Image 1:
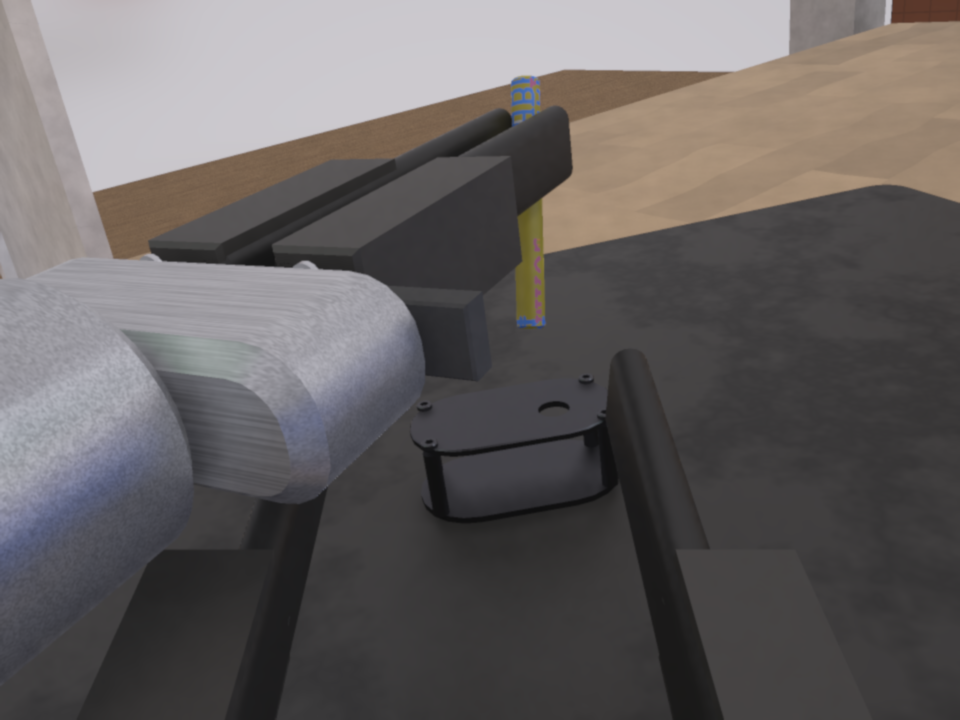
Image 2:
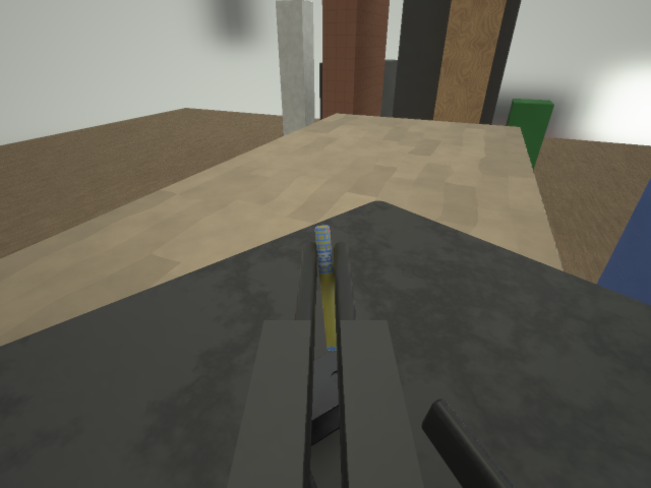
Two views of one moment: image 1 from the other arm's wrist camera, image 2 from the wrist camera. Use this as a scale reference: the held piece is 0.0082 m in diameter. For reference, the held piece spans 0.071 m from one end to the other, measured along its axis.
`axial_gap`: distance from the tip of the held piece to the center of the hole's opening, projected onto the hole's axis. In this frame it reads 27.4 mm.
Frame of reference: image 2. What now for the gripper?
Tilt the held piece's tail end 6.6° right and 23.1° closer to the camera, pivoting on its bottom. Move the held piece 3 mm right and 3 mm farther from the camera. Then slide it straight in.

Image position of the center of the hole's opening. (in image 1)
[553, 408]

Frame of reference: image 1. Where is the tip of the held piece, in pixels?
[531, 328]

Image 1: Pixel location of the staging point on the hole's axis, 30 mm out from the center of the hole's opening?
[544, 317]

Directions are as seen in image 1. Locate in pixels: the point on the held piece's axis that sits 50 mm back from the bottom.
[526, 153]

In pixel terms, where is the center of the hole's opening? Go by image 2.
[338, 376]

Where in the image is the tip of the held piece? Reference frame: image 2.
[334, 349]

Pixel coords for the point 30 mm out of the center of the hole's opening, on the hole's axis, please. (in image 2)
[339, 342]

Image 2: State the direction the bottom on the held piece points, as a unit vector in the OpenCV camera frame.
[0.10, 0.99, 0.12]

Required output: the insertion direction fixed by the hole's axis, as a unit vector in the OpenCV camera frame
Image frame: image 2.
[0.00, 0.86, 0.51]

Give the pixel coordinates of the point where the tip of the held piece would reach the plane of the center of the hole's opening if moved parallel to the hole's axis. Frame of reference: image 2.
[333, 380]

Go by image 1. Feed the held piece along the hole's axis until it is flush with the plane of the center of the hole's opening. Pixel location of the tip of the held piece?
[540, 411]
